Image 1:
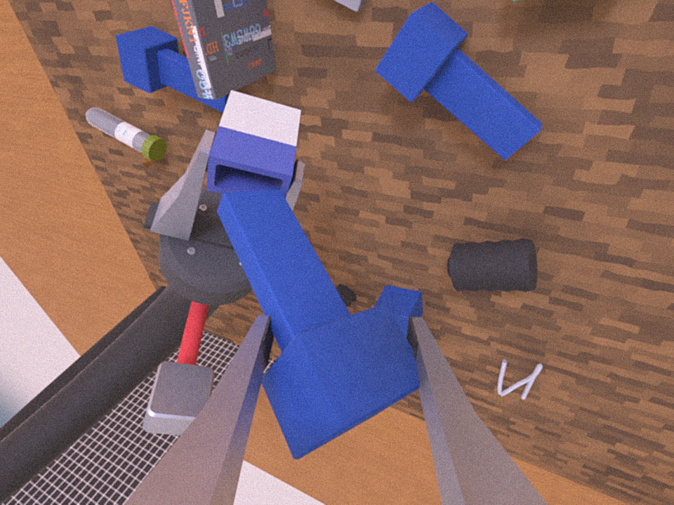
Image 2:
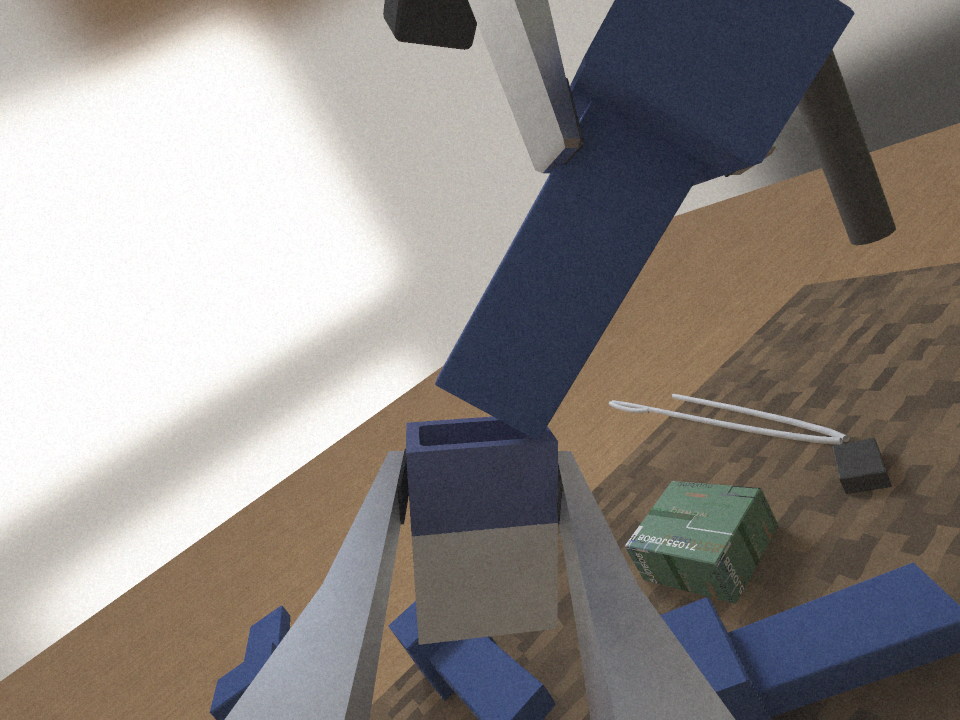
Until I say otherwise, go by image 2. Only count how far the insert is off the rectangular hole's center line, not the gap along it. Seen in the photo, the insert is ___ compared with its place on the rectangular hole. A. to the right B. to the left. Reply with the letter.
A
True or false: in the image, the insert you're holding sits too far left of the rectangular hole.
False
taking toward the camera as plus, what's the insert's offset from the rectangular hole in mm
+2.9 mm
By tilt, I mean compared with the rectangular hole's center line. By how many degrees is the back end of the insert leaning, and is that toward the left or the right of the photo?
31°, toward the right.
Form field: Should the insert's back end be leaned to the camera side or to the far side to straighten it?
The back end should be leaned 2° to the camera side.
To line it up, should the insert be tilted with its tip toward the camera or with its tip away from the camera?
Tilt it 2° with its tip away from the camera.
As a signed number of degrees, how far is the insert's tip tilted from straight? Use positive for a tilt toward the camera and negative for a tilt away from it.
+2°
